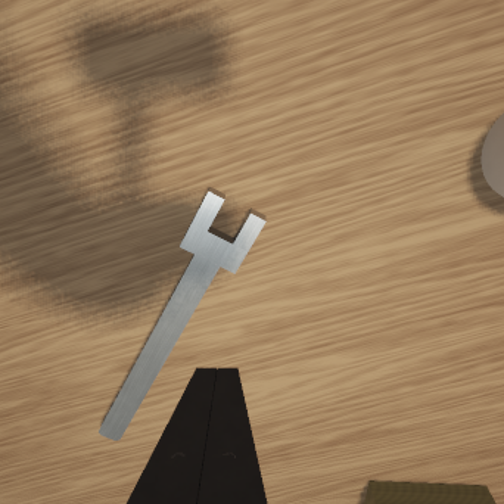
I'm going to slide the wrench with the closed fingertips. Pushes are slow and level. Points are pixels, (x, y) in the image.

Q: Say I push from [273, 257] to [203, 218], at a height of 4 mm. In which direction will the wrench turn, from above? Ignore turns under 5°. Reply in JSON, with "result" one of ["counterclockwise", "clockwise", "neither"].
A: {"result": "counterclockwise"}
